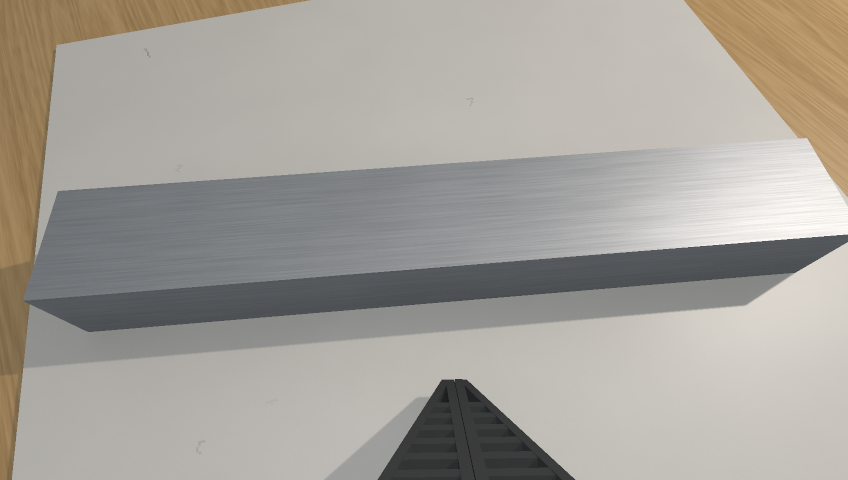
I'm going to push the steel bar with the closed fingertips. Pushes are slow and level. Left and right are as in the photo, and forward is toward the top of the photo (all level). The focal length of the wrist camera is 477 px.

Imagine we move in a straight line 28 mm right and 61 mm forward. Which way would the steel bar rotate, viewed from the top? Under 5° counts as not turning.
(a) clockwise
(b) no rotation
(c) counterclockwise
c

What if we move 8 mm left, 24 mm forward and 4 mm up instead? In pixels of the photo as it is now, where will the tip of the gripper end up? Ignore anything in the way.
[427, 319]
